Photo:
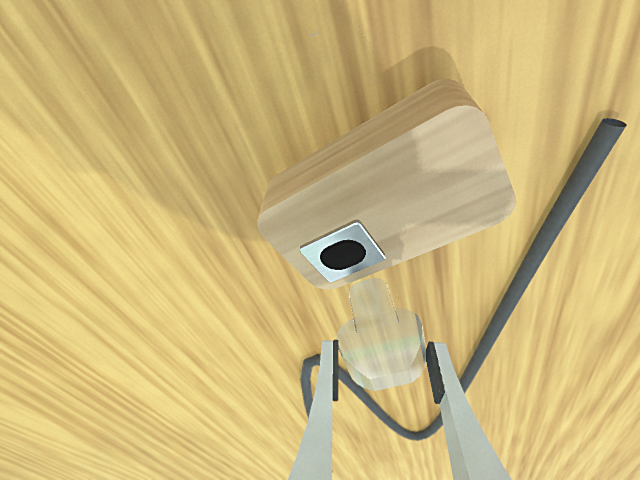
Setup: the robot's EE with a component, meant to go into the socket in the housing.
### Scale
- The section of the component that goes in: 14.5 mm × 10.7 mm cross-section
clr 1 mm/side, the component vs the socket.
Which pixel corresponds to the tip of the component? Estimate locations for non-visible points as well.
[367, 289]
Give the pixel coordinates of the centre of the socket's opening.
[342, 255]
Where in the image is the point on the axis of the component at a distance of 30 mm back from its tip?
[386, 362]
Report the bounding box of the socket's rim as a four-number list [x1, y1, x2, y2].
[320, 239, 365, 269]
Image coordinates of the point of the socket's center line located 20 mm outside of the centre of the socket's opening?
[343, 301]
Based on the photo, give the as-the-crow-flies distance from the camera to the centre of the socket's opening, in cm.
12.1 cm
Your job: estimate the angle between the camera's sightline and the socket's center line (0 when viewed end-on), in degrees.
44 deg
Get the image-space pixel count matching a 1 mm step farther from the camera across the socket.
2.1
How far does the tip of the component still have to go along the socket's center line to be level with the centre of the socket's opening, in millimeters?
3.4 mm
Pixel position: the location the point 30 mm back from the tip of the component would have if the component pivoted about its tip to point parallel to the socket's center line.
[373, 366]
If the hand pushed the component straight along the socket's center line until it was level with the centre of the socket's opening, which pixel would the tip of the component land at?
[367, 282]
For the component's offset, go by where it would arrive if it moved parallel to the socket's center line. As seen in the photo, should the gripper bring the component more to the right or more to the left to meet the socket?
It should bring it more to the left.
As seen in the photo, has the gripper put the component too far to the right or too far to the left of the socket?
It has put it too far to the right.
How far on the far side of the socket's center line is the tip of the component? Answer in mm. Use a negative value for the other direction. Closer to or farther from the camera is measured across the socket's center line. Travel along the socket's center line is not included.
14.6
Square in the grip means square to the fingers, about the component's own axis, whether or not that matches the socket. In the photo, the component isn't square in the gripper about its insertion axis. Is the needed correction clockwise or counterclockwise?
Clockwise
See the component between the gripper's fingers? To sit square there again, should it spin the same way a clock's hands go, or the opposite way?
It should spin the same way as a clock's hands, by 15°.
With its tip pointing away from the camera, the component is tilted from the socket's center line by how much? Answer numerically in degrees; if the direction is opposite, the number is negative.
3
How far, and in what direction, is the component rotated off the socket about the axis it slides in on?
17 degrees clockwise
